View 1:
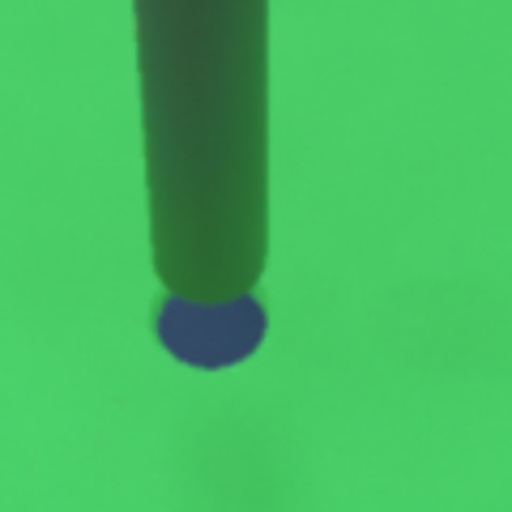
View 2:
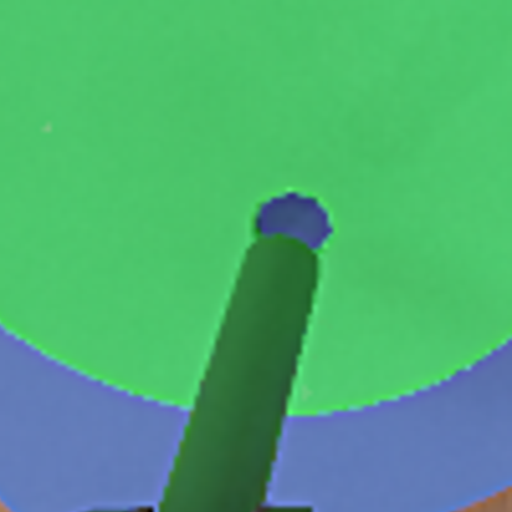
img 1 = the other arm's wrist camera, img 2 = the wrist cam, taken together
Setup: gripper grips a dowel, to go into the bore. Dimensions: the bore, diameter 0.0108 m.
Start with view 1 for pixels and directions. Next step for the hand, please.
It's lined up and straight, so push it straight in.
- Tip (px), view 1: (209, 254)
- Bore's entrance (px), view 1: (211, 317)
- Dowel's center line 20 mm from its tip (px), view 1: (205, 128)
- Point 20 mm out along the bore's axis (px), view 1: (207, 202)
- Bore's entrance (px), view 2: (293, 228)
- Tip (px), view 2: (281, 267)
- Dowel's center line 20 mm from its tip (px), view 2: (258, 348)
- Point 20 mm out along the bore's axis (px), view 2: (272, 301)
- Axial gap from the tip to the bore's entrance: 11.3 mm
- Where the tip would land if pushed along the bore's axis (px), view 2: (293, 228)
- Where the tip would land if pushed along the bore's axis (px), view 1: (211, 317)
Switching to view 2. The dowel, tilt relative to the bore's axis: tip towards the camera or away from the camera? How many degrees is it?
0 degrees
